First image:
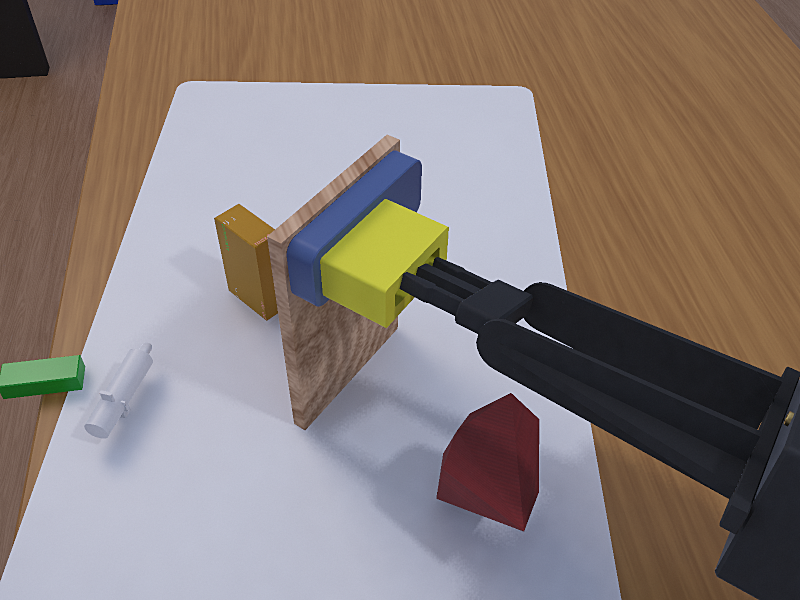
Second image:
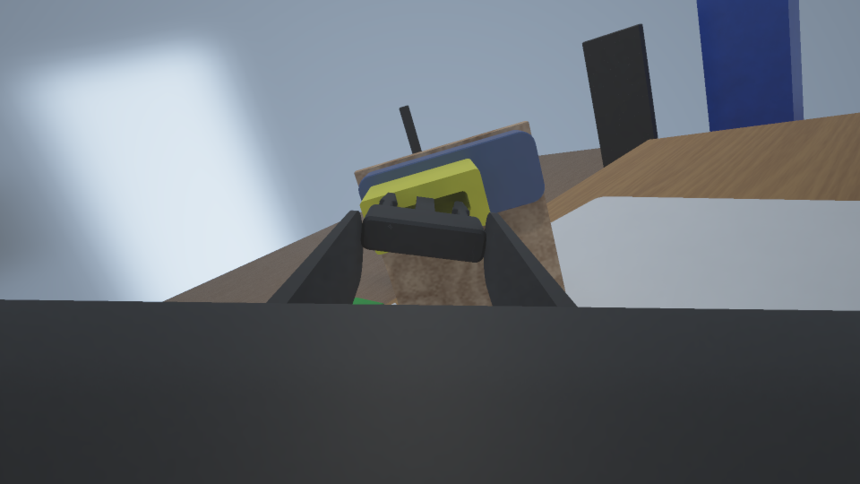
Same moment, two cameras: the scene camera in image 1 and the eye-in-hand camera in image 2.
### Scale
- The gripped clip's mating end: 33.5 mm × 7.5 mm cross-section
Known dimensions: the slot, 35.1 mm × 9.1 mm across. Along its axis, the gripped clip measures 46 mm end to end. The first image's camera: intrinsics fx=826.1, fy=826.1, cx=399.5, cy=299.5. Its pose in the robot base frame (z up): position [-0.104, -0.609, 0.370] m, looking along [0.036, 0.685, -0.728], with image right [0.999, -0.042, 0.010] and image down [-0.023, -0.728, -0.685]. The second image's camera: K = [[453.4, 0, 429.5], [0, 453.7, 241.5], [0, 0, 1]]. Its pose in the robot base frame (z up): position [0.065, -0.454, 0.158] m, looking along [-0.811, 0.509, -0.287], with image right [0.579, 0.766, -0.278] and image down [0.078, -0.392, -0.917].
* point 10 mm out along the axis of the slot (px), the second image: (426, 219)
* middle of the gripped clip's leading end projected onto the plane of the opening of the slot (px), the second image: (424, 206)
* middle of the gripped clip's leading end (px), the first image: (419, 272)
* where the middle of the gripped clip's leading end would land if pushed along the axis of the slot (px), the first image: (417, 271)
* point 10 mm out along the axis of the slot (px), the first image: (437, 286)
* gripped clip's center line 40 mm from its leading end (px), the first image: (501, 311)
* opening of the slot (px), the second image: (426, 212)

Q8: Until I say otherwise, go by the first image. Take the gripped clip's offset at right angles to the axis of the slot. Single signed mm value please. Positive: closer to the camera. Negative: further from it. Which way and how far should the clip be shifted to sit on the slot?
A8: -2.3

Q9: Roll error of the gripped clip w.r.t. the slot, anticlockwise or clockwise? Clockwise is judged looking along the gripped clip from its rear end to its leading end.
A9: clockwise
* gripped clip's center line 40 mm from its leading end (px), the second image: (423, 234)

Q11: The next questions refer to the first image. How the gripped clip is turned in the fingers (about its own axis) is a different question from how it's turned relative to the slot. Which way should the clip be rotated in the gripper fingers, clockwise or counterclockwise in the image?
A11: Counterclockwise

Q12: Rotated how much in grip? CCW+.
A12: -7°
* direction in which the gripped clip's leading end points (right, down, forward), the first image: [-0.83, -0.41, 0.38]
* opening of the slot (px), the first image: (417, 276)
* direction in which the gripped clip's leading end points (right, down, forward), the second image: [-0.01, -0.30, 0.96]
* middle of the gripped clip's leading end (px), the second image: (424, 206)
